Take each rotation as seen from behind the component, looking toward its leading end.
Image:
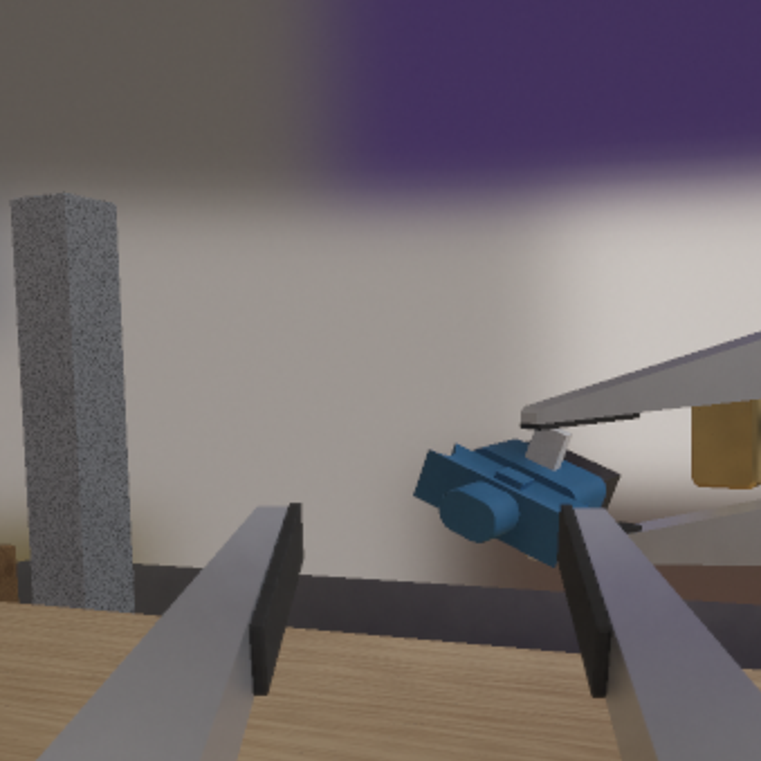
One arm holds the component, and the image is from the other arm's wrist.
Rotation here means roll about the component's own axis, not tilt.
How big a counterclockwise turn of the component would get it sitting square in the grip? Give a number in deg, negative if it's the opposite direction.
-23.2
